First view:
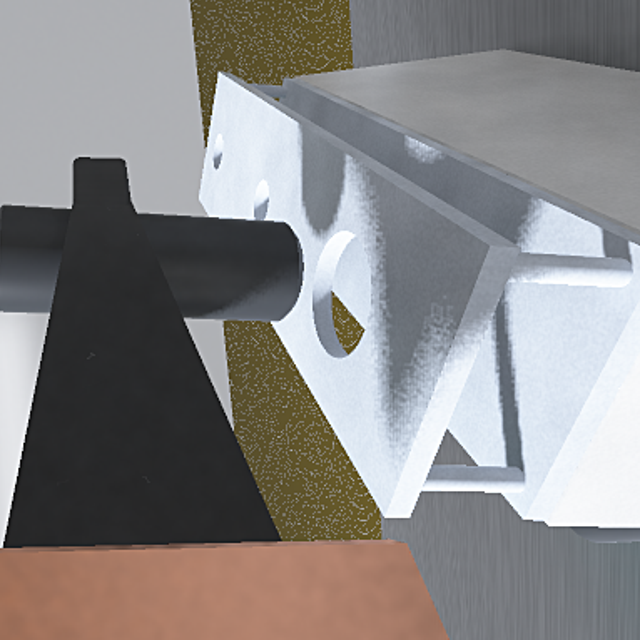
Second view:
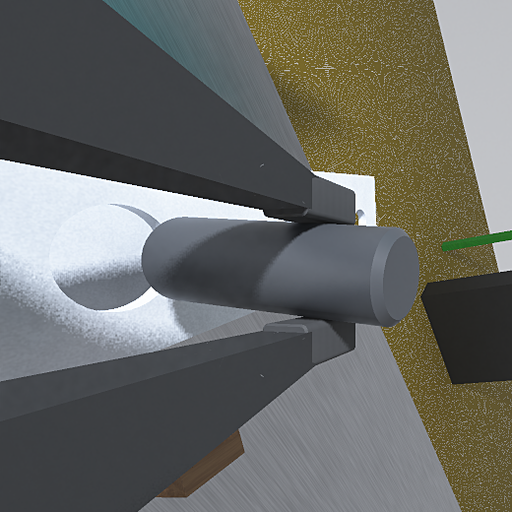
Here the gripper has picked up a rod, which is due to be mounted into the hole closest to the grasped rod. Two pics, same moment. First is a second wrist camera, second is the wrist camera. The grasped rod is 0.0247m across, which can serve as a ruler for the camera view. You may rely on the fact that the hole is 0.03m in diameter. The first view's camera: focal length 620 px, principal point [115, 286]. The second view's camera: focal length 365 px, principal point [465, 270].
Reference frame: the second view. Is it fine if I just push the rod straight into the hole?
Not yet. Tilt the rod's rear end 2° away from the camera, pivoting on its tip. Shift the rod 8.9 mm toward the camera. Then guide it straight in.
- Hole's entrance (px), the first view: [338, 294]
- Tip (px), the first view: [285, 272]
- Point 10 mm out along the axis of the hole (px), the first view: [298, 292]
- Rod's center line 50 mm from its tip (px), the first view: [83, 262]
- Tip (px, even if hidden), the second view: [182, 258]
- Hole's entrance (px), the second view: [120, 258]
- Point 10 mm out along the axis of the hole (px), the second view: [149, 260]
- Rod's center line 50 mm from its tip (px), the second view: [329, 271]
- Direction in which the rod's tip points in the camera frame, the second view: [-0.96, -0.08, 0.26]
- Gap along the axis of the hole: 10.5 mm
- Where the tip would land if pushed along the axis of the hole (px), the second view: [154, 256]
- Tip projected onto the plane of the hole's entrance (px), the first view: [326, 274]

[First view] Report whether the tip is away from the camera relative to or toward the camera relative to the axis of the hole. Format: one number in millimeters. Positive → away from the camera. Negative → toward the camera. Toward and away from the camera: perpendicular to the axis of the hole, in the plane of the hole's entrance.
+7.6

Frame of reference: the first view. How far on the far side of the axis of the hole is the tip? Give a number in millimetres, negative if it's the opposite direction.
+7.6

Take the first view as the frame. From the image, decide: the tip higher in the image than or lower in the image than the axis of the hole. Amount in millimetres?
Higher, 4.8 mm

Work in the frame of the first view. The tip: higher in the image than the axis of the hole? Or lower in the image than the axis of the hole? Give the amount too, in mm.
Higher, 4.8 mm

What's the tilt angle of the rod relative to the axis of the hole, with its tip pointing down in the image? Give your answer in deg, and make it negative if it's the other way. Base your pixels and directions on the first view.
0

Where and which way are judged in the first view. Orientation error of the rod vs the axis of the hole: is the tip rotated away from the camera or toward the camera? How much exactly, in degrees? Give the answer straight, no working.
Away, 3°

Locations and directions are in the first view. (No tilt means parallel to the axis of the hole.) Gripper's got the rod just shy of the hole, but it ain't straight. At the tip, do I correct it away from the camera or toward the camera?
Toward
